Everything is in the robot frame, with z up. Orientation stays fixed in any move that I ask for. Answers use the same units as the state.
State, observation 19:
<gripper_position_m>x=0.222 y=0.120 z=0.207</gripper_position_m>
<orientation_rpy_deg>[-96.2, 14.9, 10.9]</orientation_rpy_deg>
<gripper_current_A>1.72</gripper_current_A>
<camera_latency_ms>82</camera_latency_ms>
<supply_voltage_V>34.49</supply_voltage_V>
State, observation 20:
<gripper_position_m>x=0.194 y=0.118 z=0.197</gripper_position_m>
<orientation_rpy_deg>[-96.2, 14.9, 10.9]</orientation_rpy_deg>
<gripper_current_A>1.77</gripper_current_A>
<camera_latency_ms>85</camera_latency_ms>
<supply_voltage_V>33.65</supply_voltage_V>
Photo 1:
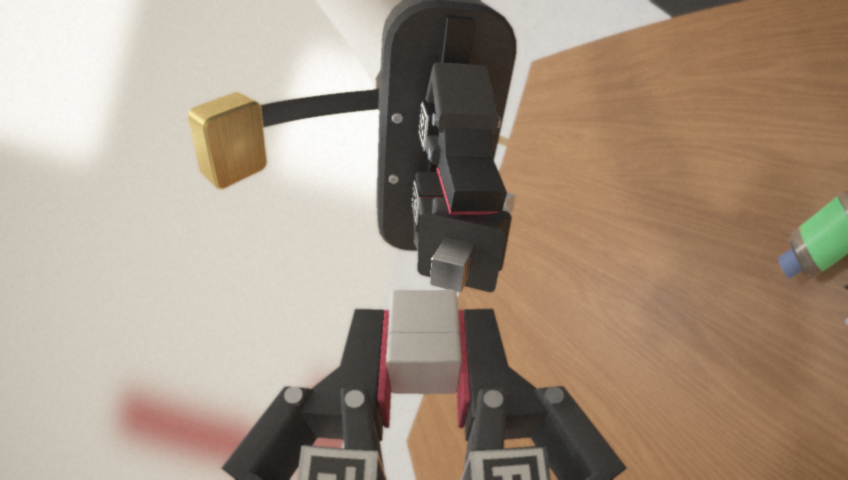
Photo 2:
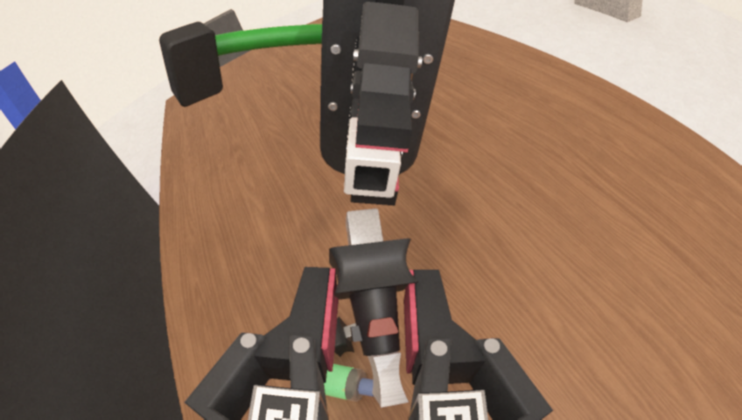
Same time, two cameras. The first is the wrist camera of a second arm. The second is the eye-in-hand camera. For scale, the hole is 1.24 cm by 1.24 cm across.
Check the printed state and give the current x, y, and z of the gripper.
x=0.194 y=0.118 z=0.197

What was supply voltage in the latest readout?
33.65 V

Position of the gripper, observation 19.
x=0.222 y=0.120 z=0.207
